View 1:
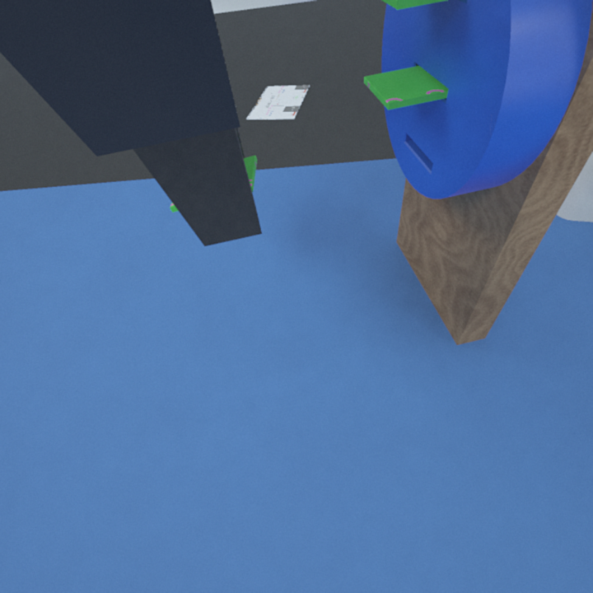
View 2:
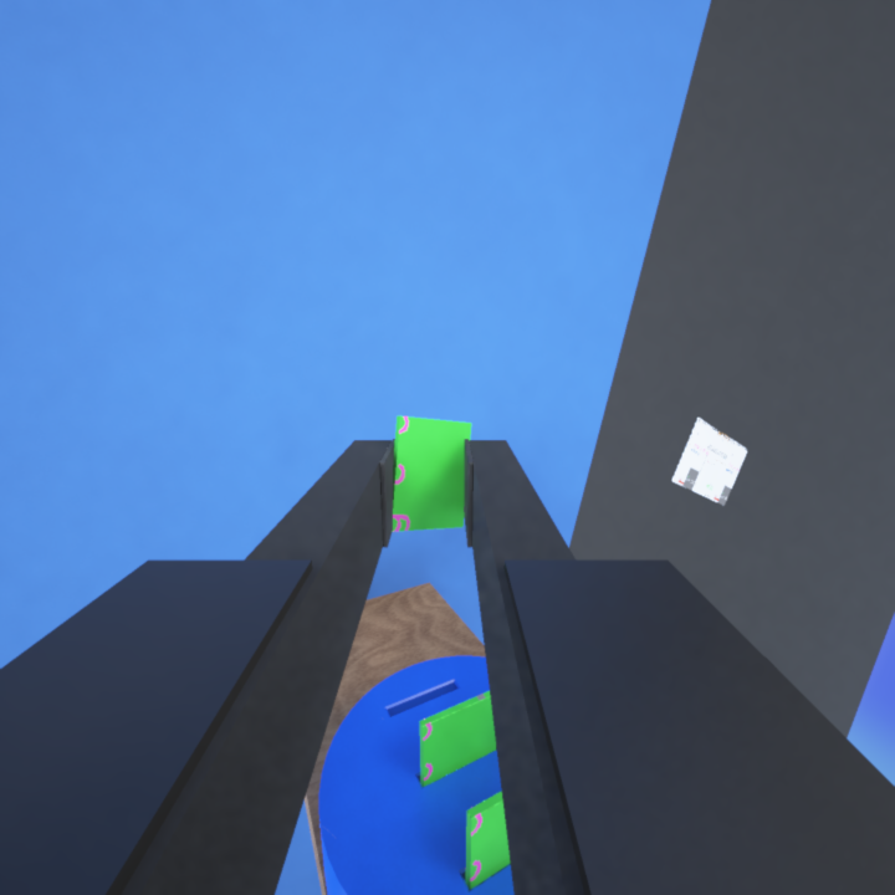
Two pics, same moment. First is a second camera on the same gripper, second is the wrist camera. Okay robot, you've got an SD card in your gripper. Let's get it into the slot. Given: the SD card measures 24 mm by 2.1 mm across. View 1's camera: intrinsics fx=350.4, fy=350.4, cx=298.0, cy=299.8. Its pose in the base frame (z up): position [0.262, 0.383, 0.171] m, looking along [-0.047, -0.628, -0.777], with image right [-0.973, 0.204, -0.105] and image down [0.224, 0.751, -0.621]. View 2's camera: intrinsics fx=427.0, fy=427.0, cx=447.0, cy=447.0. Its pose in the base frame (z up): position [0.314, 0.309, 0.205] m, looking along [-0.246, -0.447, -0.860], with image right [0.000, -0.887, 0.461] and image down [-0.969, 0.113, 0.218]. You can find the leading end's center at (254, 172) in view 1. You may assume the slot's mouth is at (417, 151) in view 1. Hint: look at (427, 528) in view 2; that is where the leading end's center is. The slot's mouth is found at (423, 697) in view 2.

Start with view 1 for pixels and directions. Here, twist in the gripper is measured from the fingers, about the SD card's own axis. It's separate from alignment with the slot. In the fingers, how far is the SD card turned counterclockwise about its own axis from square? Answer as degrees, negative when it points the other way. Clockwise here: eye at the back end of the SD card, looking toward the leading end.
32

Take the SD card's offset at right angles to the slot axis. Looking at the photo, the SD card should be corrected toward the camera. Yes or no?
No

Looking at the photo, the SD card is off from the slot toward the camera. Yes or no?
Yes

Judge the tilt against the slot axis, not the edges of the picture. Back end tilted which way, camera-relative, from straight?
Away from the camera.

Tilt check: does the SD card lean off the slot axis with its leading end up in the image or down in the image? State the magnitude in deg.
up, 2 degrees

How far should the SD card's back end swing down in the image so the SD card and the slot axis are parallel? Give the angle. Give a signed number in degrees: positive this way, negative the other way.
-2

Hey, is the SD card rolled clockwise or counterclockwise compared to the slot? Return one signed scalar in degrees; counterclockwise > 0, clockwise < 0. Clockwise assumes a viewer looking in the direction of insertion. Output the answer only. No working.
4

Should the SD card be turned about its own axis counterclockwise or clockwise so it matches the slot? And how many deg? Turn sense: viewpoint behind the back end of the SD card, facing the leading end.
clockwise, 4 degrees

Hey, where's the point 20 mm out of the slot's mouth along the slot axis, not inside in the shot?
(369, 162)

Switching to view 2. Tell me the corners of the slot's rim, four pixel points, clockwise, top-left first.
(386, 707), (453, 680), (458, 687), (390, 715)

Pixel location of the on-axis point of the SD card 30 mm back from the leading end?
(435, 426)

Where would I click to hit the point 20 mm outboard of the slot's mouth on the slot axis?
(422, 647)

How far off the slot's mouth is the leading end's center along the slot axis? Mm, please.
65 mm

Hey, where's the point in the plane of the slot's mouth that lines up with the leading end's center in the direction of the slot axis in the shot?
(429, 711)

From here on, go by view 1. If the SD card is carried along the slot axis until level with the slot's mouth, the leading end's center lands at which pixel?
(420, 137)

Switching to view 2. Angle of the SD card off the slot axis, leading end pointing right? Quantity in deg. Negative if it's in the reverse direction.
-5

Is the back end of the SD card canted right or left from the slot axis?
right

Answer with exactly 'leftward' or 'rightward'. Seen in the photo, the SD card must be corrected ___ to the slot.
leftward

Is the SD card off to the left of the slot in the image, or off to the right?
It's off to the right.
